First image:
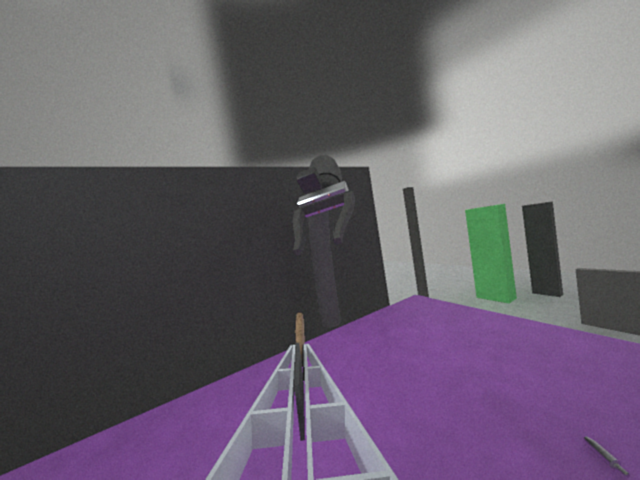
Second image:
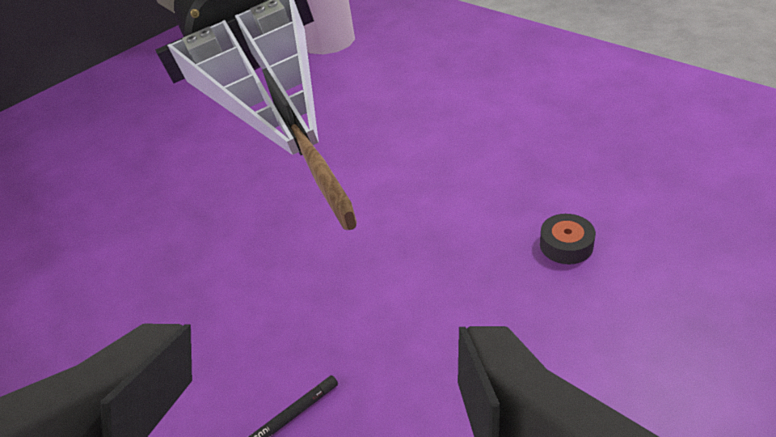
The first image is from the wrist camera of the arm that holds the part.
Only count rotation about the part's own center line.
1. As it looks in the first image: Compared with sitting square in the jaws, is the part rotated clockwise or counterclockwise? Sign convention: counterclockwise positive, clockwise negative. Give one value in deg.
4
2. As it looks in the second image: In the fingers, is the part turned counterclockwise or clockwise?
Clockwise
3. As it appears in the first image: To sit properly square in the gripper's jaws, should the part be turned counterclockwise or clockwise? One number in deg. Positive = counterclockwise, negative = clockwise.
-4
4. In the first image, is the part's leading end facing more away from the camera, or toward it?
Away
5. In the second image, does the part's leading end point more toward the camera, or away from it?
Toward
